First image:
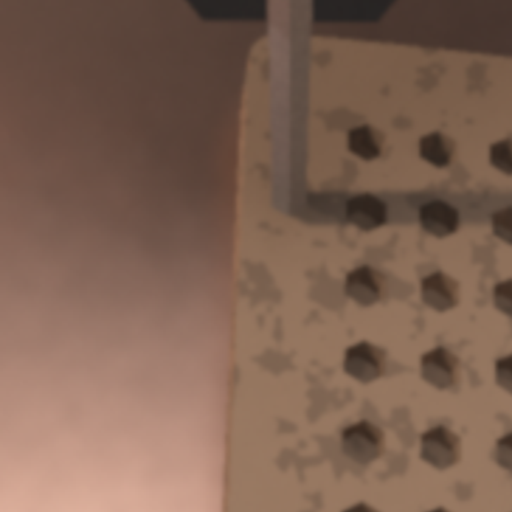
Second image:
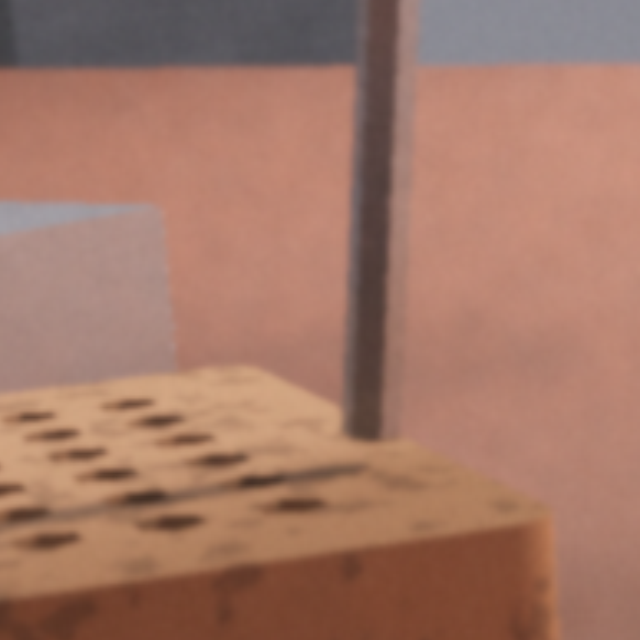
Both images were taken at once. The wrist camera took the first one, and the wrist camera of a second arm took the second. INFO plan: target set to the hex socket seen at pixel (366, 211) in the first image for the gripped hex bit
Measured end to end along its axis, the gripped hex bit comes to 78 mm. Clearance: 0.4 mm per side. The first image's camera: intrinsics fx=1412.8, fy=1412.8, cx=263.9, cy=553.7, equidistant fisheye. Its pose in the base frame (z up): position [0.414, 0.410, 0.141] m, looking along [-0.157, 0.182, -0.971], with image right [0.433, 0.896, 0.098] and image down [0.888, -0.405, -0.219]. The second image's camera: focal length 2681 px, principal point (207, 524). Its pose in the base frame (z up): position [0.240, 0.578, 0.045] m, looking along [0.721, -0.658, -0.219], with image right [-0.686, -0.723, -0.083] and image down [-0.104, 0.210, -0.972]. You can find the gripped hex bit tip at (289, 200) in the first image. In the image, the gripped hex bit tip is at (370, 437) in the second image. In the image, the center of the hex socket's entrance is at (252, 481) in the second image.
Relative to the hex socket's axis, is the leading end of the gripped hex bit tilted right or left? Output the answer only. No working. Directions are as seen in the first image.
right

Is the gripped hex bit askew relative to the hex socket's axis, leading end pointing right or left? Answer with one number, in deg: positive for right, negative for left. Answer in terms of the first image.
6

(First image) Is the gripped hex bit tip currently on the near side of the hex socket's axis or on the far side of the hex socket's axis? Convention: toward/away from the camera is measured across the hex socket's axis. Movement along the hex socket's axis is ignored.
near side

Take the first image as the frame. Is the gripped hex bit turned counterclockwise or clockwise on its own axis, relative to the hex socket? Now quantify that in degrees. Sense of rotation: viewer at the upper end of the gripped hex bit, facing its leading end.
1 degree counterclockwise

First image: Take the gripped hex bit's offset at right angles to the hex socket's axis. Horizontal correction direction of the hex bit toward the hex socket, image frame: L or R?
R

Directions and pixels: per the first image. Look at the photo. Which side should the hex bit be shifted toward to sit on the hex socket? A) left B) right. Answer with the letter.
B
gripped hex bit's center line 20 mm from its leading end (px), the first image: (289, 97)
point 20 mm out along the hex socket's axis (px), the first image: (402, 116)
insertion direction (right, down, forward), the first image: [-0.10, 0.22, 0.97]
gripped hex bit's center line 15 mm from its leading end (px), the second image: (380, 209)
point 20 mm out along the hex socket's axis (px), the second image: (227, 174)
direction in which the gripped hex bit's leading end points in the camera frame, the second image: [-0.03, 0.98, 0.20]
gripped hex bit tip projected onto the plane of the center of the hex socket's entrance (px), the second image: (372, 464)
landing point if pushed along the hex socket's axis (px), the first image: (287, 208)

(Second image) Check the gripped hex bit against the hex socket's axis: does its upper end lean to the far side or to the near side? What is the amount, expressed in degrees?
1 degree to the far side
